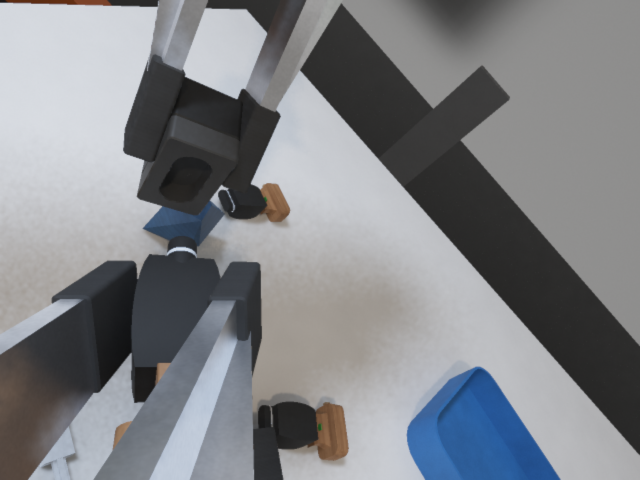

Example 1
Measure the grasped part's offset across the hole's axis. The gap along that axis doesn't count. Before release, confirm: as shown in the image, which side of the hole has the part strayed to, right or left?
Right

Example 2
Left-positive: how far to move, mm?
2.0 mm

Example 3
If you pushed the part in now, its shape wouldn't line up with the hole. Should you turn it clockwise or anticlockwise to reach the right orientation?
Turn it clockwise.

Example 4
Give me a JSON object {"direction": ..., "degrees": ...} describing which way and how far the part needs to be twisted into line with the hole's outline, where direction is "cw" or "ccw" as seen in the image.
{"direction": "cw", "degrees": 15}

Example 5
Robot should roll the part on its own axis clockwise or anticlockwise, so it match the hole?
clockwise

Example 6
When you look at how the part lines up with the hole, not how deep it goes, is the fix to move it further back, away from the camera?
No

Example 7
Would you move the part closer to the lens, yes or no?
Yes

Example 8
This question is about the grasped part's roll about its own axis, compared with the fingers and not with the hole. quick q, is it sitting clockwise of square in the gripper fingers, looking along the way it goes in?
yes

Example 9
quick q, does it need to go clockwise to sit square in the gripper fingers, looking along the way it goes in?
no

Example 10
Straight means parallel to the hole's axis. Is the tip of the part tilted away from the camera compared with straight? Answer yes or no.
yes

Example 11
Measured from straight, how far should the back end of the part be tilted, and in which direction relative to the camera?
12°, away from the camera

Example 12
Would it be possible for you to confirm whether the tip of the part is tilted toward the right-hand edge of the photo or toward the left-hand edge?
It is tilted toward the left-hand edge.

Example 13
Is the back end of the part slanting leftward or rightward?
It slants rightward.

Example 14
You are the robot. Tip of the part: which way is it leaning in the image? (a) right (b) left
b
